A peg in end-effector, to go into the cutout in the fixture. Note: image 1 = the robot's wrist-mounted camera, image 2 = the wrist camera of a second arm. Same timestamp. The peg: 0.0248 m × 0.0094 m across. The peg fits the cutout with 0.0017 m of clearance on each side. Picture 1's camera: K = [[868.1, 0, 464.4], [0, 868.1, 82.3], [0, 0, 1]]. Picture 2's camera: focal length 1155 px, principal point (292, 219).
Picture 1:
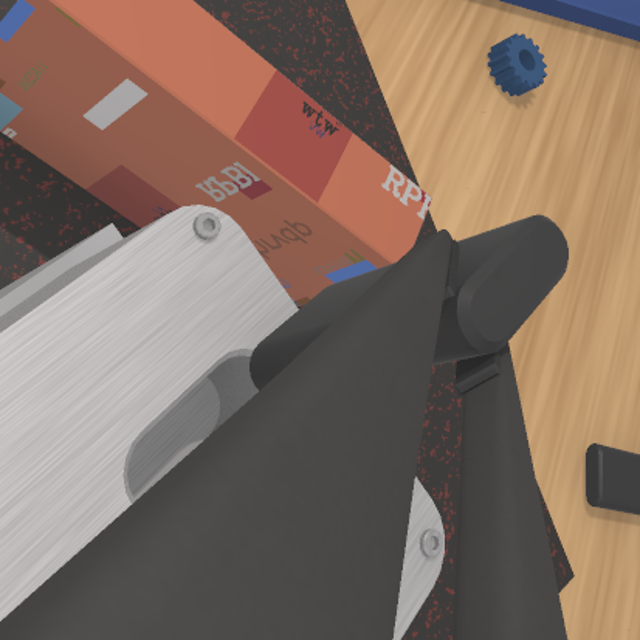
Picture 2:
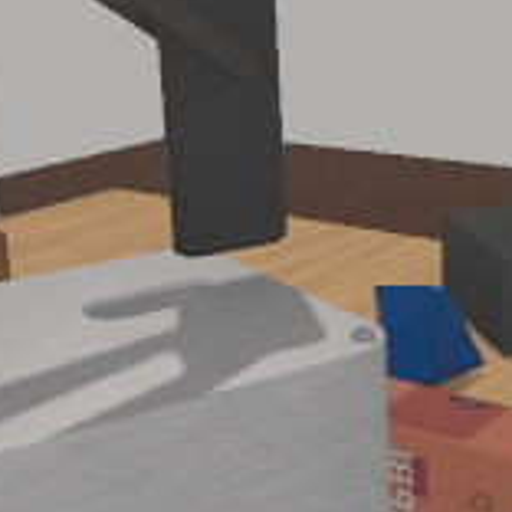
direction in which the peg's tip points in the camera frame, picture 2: [0.05, 0.97, 0.25]
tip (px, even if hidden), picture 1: (304, 338)
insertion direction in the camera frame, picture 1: [-0.67, 0.35, 0.66]
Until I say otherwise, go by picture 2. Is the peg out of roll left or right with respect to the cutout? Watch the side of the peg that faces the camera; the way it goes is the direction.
left
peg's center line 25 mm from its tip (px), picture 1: (397, 312)
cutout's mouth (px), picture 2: (155, 298)
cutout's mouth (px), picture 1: (209, 430)
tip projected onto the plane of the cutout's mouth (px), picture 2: (233, 278)
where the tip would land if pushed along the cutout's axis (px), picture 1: (282, 345)
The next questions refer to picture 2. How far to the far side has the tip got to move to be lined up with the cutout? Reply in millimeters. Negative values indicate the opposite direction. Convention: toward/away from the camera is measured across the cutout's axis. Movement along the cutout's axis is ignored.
-9
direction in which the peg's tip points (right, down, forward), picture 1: [-0.67, 0.35, 0.66]
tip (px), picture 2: (231, 246)
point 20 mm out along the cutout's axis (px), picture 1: (277, 418)
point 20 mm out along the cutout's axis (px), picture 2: (147, 200)
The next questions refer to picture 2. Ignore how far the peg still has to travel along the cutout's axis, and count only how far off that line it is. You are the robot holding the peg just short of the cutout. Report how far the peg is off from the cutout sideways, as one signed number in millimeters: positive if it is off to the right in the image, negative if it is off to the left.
+16 mm
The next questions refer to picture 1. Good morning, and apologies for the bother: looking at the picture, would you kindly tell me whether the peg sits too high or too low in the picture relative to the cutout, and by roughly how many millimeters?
Too high, by 10 mm
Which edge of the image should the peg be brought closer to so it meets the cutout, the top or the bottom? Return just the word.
bottom
